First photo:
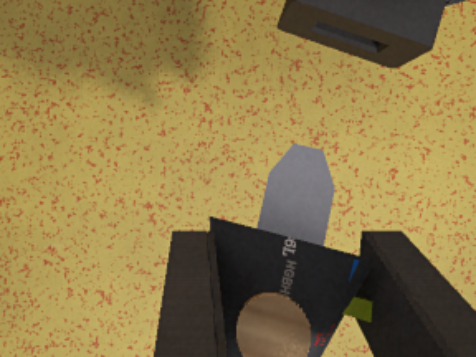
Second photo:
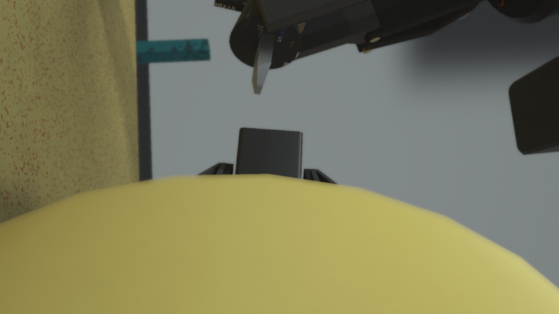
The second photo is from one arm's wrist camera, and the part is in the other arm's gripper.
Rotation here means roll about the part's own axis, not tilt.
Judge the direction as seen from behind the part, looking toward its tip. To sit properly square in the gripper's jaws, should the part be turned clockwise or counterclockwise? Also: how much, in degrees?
8 deg clockwise
